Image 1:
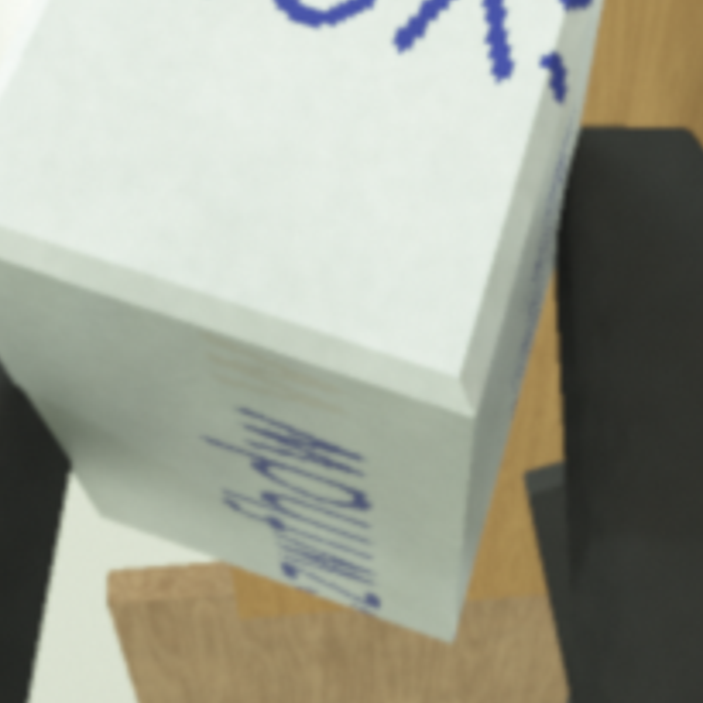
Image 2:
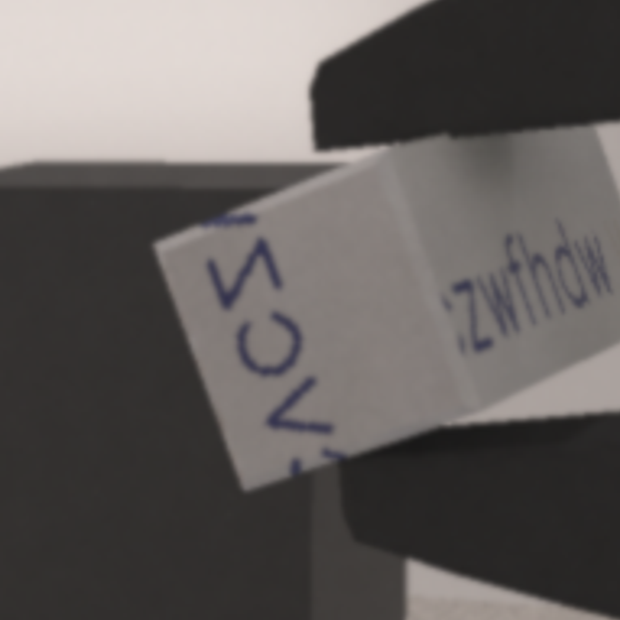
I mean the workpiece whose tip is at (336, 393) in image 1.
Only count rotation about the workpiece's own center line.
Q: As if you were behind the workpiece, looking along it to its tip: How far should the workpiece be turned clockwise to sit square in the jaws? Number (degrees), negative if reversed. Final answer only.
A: -17
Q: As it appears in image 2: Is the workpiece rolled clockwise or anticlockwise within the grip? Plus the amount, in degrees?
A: anticlockwise, 17°
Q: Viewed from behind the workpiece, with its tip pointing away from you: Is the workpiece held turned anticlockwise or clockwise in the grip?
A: clockwise
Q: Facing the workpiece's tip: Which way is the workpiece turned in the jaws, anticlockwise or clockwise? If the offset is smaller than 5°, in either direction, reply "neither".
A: anticlockwise
